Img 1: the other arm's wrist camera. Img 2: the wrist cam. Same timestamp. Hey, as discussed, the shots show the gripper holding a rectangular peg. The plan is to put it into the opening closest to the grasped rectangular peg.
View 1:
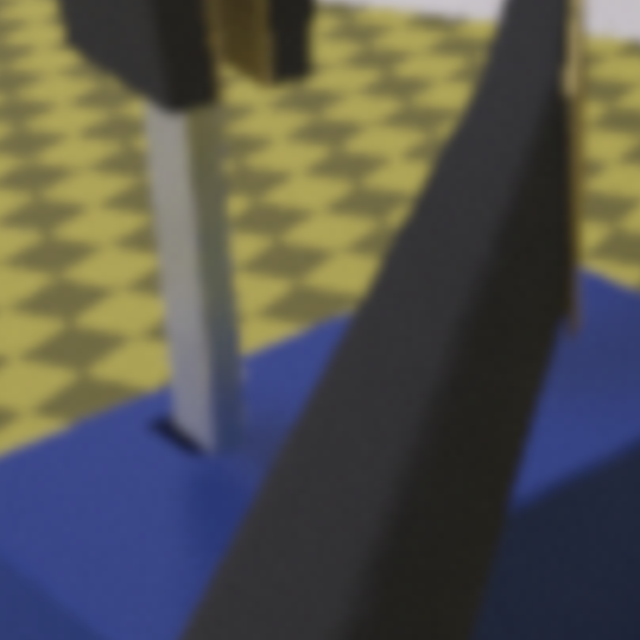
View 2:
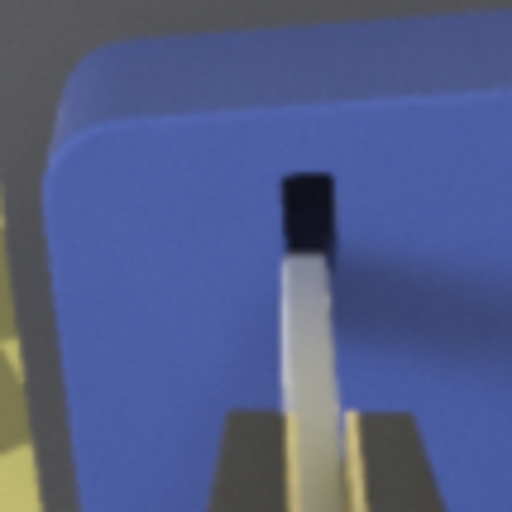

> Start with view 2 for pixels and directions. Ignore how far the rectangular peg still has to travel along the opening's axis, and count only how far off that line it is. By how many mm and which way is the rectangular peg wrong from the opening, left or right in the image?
1 mm left

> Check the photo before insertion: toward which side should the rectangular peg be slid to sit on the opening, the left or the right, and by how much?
The right, 1 mm

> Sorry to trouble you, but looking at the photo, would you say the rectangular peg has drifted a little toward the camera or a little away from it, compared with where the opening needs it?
away

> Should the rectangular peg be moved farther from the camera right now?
No

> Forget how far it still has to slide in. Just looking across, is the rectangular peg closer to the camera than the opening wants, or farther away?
farther away

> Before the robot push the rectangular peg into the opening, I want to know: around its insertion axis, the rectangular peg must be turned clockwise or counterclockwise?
Counterclockwise

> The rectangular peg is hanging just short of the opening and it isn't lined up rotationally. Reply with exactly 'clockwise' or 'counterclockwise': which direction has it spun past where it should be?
clockwise

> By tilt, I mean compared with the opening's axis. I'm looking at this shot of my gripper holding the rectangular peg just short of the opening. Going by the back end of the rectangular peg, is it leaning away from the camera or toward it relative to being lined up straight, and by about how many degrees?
Away from the camera, 2°
